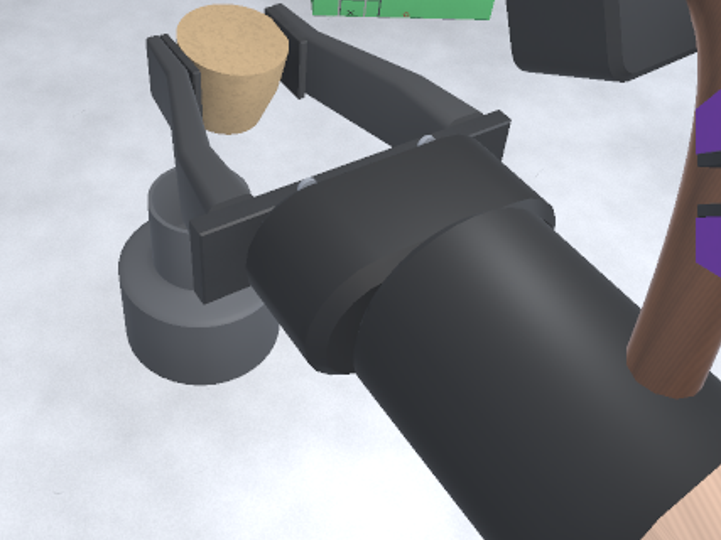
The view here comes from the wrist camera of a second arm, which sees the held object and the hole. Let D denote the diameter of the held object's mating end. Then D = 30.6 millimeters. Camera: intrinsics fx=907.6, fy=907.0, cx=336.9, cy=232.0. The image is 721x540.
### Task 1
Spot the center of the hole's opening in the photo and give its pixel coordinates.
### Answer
[199, 197]
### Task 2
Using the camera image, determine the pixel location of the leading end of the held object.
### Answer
[223, 108]
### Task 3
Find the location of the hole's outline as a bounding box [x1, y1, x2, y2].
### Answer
[152, 165, 246, 230]
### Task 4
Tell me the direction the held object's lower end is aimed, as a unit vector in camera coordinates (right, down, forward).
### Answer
[-0.20, 0.64, 0.74]
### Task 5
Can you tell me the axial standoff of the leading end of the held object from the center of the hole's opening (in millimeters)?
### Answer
34.6
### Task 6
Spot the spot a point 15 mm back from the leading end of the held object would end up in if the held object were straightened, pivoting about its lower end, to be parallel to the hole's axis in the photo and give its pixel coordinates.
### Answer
[223, 68]
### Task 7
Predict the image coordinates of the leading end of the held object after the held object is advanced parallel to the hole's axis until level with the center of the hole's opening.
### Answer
[224, 189]
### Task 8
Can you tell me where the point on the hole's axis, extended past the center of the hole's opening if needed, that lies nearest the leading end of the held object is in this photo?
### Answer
[197, 115]
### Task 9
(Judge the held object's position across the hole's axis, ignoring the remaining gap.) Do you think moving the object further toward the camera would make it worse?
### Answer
No
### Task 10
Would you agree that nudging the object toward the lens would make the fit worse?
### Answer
No
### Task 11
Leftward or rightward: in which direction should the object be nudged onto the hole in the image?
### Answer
Leftward
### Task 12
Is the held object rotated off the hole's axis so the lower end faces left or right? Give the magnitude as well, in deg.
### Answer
6 deg left
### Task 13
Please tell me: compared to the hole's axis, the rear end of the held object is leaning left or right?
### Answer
right
